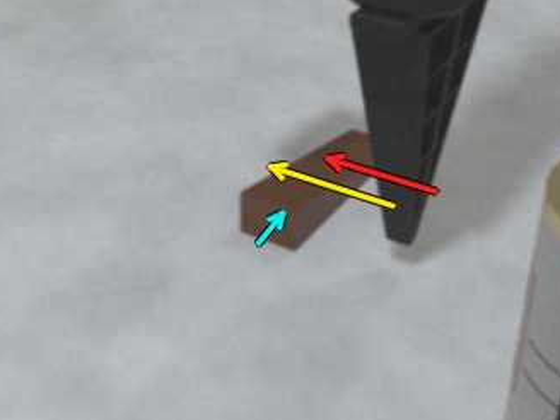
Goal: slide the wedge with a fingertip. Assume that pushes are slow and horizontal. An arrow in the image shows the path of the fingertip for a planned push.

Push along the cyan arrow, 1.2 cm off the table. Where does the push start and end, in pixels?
From (258, 243) to (282, 213)

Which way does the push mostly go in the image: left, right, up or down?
up

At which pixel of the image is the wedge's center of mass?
(312, 186)

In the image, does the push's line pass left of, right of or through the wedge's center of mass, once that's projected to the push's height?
Through it

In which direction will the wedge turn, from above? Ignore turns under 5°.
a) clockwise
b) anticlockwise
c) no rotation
c
